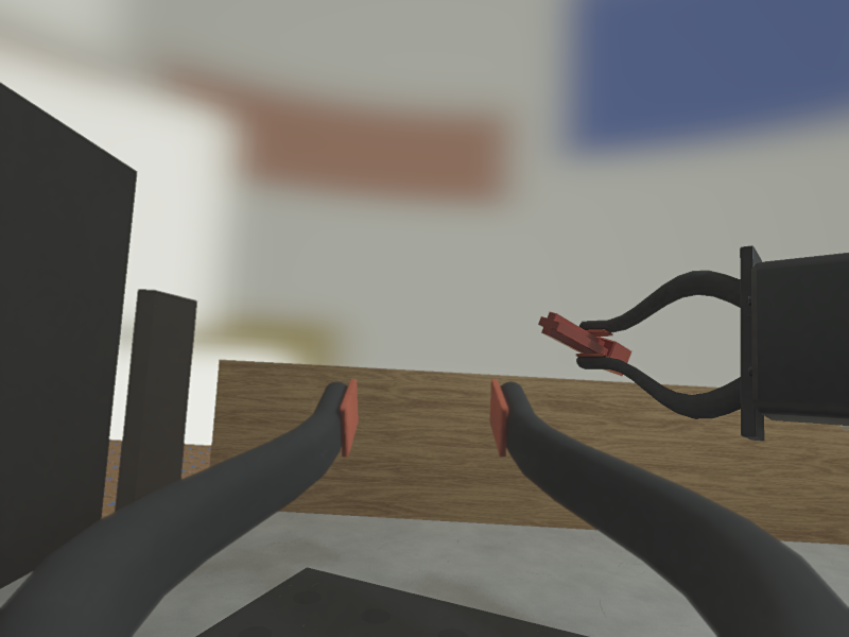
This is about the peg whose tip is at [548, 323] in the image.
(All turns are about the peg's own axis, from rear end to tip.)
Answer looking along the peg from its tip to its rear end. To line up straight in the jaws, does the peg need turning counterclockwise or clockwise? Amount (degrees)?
Counterclockwise, 17.8°
